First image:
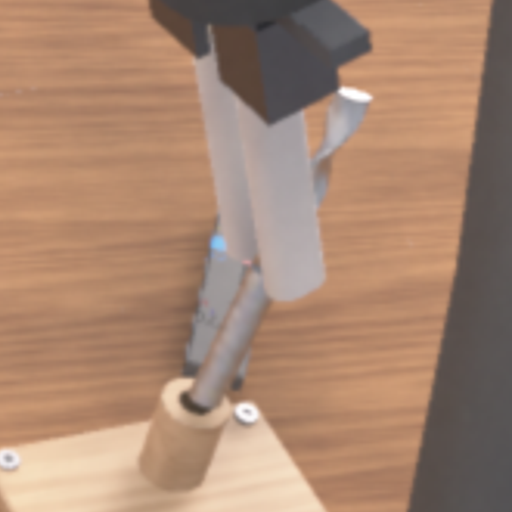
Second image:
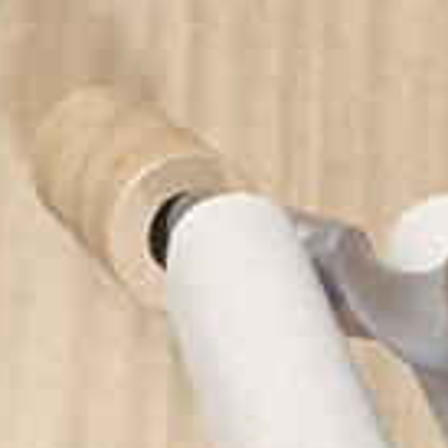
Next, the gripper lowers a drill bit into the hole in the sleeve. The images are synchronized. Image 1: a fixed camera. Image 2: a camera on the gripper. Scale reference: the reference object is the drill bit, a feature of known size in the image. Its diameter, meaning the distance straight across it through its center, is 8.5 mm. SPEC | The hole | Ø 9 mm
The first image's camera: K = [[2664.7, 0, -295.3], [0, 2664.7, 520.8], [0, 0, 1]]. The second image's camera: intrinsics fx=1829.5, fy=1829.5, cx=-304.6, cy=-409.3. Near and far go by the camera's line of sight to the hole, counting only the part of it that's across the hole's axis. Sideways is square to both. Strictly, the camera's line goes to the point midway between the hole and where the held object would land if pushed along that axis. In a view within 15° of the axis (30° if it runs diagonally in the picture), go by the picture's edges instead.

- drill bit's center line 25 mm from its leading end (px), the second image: (283,256)
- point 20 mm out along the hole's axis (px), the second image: (284,316)
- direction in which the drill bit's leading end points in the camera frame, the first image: [-0.31, 0.80, 0.51]

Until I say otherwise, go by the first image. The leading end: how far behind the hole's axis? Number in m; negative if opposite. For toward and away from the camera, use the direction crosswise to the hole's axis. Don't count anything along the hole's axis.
-0.0004
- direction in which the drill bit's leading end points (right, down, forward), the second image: [0.00, 0.25, 0.97]
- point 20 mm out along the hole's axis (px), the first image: (218,342)
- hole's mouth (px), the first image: (196,401)

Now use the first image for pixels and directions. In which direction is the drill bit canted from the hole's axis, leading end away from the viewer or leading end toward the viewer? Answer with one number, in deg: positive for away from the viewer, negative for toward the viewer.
-18

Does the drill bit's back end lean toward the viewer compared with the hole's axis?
no
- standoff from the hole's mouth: 0.0012 m
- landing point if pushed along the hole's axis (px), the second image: (201,225)
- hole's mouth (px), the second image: (189,234)
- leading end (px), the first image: (203,401)
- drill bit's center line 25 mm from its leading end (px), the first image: (246,314)
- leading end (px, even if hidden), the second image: (206,230)
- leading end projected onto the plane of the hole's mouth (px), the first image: (201,405)

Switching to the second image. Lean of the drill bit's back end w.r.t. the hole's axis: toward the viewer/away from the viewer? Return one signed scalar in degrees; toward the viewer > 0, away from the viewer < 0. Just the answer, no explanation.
18

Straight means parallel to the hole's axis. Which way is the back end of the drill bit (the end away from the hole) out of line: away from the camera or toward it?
Toward it

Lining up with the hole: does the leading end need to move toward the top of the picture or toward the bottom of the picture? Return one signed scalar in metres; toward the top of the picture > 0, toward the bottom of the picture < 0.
-0.0015

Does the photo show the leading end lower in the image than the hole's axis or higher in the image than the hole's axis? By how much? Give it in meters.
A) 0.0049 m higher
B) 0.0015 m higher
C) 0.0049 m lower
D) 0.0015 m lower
B
